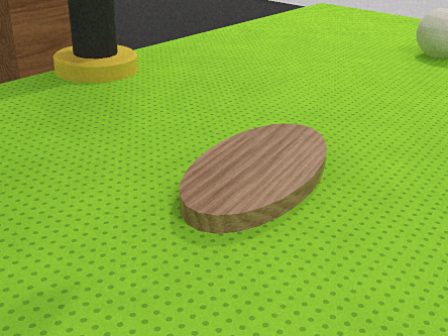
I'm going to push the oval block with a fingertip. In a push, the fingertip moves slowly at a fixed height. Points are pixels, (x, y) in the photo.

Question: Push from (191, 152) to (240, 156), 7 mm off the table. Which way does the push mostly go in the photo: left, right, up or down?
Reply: right

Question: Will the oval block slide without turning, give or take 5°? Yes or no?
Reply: No
